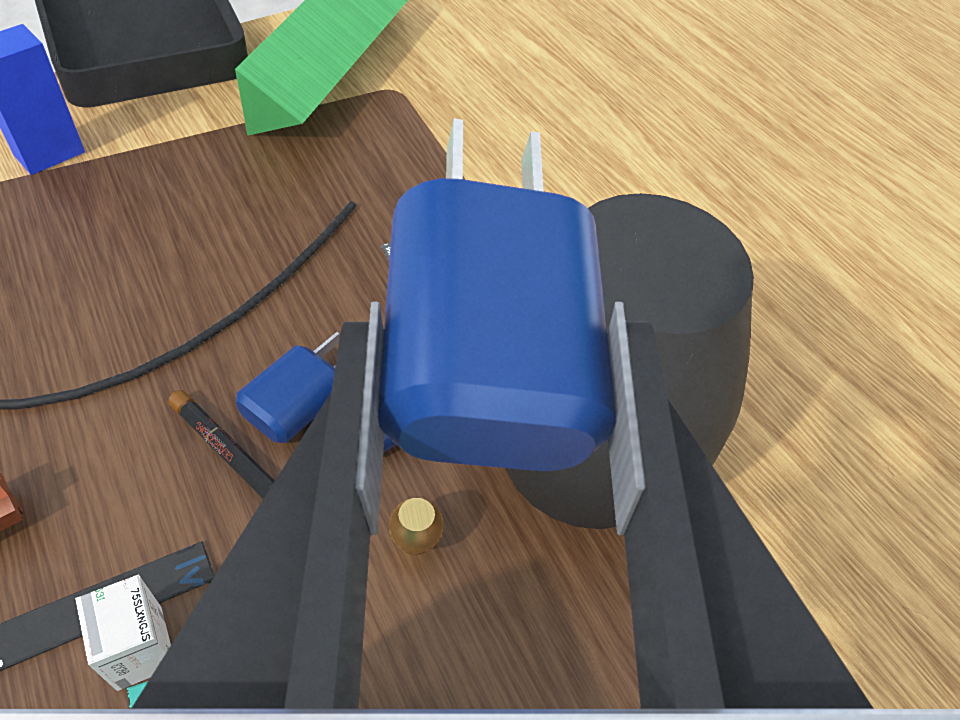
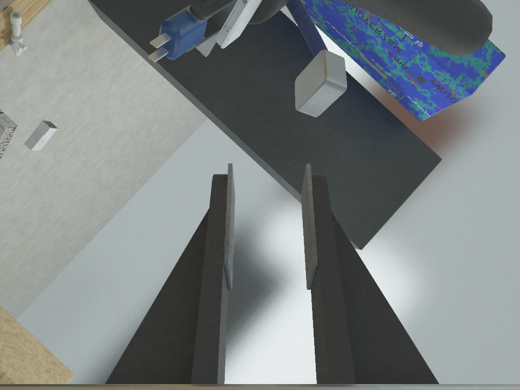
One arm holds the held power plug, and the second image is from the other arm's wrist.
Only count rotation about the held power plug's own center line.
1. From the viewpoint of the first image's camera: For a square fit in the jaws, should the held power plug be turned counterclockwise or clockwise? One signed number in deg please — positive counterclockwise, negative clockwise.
12
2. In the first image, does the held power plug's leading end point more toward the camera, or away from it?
away
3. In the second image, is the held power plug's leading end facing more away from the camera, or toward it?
toward
